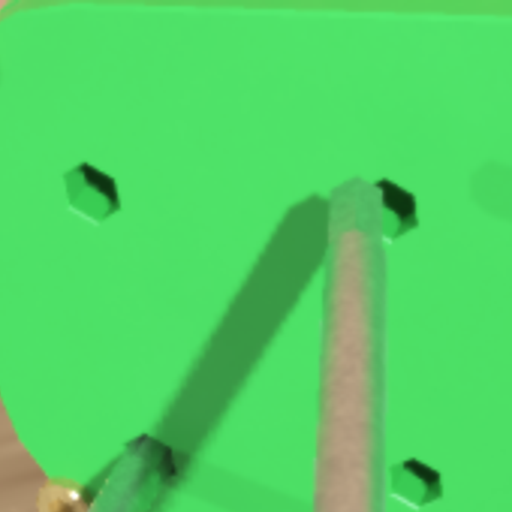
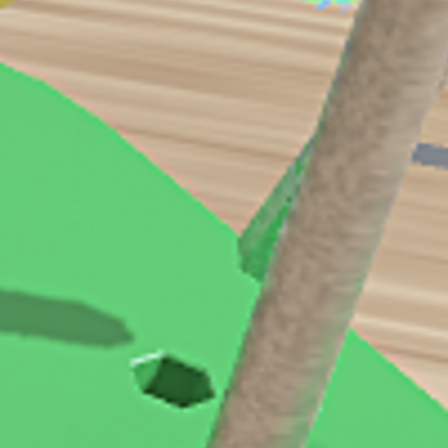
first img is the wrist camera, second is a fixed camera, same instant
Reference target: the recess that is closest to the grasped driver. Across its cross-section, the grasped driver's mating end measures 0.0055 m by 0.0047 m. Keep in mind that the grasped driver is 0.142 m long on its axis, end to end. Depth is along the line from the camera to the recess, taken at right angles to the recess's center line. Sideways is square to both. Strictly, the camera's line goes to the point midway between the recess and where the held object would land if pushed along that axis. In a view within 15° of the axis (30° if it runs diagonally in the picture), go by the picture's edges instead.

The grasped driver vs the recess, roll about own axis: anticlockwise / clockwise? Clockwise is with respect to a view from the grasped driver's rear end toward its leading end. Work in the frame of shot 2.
clockwise
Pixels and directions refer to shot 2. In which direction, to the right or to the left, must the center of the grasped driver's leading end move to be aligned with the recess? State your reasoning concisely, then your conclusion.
Leading end at [265, 264], recess at [172, 379]
Gap along the axis ≈ 9.0 mm
Pushed straight in, it lands at [231, 364]
Its miss has a component of 50.7 px to the right
Scale that way ≈ 13.74 px/mm
Offset = 50.7 / 13.74 = 3.7 mm
Final answer: left
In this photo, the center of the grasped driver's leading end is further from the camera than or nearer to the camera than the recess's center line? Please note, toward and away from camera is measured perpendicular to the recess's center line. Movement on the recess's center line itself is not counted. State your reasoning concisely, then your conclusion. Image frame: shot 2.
Shot 2: leading end at [265, 264], recess at [172, 379]
Shot 1: leading end at [356, 202], recess at [387, 210]
Let g be the gap along the axis, d the offset away from shot 2's camera, and s the offset to the right in shot 2
s ≈ 3.7 mm
In shot 2 it looks 10.0 mm out along the axis: 0.83 g + 0.56 d = 10.0
In shot 1 it looks -2.8 mm across the axis (right is positive): -0.93 d + 0.37 s = -2.8
Solving: g = 9.0 mm, d = 4.5 mm
Final answer: further
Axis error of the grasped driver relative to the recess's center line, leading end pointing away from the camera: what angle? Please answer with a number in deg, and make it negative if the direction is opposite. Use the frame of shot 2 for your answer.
+10
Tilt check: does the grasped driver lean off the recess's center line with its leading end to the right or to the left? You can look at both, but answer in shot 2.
left
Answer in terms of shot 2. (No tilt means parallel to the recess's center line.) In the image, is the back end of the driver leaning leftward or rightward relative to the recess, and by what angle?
Rightward, 13°
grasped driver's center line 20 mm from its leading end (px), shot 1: [354, 322]
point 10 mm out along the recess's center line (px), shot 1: [357, 265]
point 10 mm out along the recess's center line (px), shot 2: [210, 268]
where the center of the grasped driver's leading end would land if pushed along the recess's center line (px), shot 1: [384, 153]
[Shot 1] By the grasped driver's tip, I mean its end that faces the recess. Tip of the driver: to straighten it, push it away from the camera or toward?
Toward
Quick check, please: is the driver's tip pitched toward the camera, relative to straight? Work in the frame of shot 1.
No
